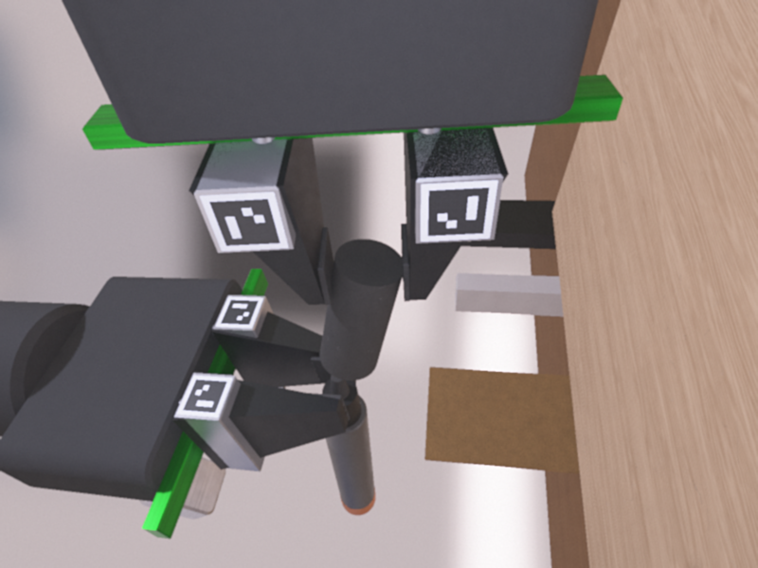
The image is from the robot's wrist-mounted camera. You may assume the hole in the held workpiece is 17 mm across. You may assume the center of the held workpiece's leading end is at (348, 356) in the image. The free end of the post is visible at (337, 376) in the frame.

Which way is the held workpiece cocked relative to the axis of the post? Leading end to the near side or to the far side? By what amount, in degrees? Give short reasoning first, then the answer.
Leading end at (348, 356)
30 mm back along its center line: (361, 299)
If it were straight, that would be at (341, 303)
The difference has a component of 3.2 px to the far side
At about 2.45 px/mm, that's 3.2 / 2.45 = 1.3 mm
Its tail end leans asin(1.3 / 30) = 2° that way, so its leading end points to the near side
Answer: near side, 2 deg

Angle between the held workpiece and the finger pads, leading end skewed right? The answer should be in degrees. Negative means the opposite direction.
-14

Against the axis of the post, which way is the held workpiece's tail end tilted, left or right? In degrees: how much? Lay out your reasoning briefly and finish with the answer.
Leading end at (348, 356)
30 mm back along its center line: (361, 299)
If it were straight, that would be at (341, 303)
The difference has a component of 20.6 px right
At about 3.19 px/mm, that's 20.6 / 3.19 = 6.5 mm
Its tail end leans asin(6.5 / 30) = 13° that way, so its leading end points left
Answer: right, 13 deg

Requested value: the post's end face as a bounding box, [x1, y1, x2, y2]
[330, 371, 343, 382]

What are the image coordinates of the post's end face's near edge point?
(337, 381)

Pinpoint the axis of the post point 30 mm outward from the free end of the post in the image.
(328, 329)

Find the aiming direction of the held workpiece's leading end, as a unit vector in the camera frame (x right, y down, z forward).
[-0.18, 0.71, 0.68]

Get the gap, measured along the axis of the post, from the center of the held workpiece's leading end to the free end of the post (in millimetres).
12.4 mm

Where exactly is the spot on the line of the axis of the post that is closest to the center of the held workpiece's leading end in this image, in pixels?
(333, 358)

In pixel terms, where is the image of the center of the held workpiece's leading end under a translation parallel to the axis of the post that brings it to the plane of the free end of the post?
(351, 374)

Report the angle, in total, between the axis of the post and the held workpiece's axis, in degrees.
13 deg
